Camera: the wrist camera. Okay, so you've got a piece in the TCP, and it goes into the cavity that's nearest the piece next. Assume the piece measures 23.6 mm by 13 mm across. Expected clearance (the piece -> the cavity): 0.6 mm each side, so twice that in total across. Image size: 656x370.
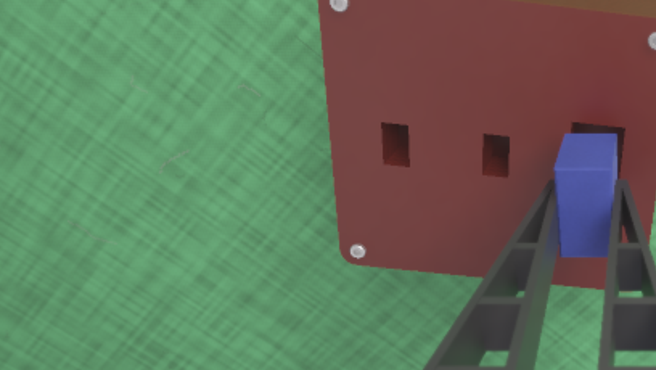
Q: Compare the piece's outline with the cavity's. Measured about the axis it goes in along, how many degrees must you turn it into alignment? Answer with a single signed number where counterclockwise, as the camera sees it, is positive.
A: -7 degrees
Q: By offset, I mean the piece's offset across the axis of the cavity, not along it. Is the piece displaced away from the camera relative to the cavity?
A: No
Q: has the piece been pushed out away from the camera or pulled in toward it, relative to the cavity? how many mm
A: pulled in toward the camera, 1.0 mm
